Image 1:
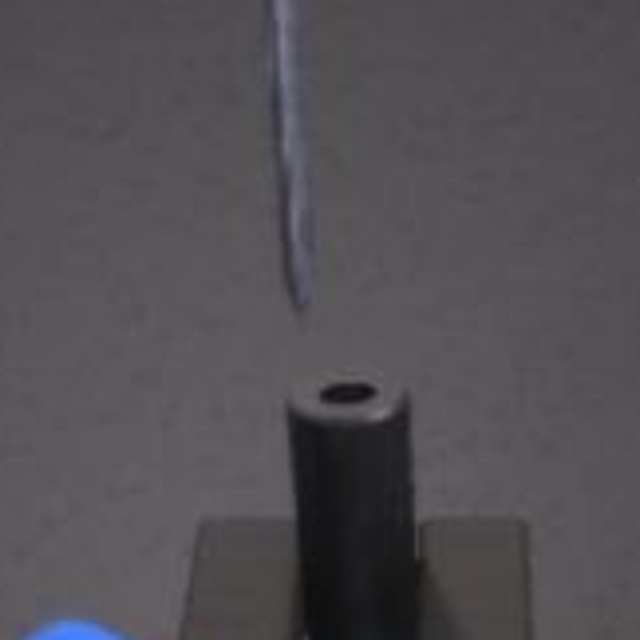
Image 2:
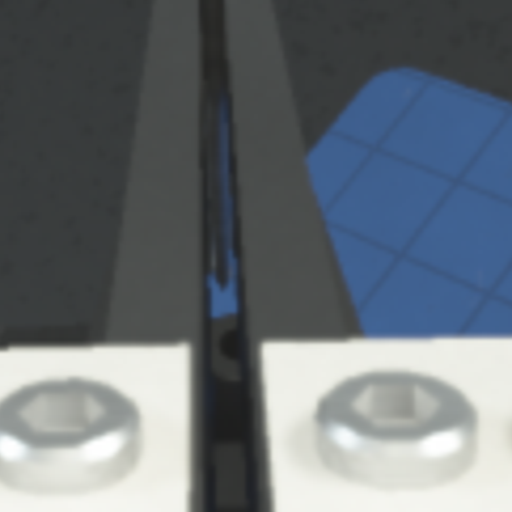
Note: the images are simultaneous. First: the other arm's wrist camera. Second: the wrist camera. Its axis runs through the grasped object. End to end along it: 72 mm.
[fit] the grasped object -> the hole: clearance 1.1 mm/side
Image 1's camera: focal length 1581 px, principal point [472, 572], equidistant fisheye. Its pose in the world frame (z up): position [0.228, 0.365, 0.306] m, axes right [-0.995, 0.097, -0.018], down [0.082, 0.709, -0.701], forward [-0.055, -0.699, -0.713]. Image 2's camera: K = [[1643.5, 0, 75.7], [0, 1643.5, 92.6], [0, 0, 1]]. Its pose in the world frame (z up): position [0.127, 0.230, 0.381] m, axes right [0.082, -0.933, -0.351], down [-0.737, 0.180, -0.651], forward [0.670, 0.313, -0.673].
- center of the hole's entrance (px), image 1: [347, 393]
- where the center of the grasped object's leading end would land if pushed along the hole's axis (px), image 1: [308, 405]
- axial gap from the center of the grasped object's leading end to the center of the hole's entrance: 6.3 mm
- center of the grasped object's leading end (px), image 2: [223, 290]
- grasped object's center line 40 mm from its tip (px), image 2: [213, 39]

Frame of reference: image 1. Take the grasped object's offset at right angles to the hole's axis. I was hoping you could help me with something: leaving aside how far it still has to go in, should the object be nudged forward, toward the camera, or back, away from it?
back

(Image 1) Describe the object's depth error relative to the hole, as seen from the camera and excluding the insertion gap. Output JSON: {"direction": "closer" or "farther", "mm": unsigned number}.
{"direction": "closer", "mm": 1.5}
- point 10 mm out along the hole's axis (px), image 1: [338, 262]
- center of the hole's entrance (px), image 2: [237, 344]
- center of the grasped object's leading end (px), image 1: [302, 322]
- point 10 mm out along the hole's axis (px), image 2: [236, 292]

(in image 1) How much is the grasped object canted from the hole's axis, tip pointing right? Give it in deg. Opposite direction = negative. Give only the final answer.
0.0
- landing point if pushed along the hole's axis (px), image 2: [224, 323]
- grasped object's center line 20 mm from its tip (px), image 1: [282, 40]
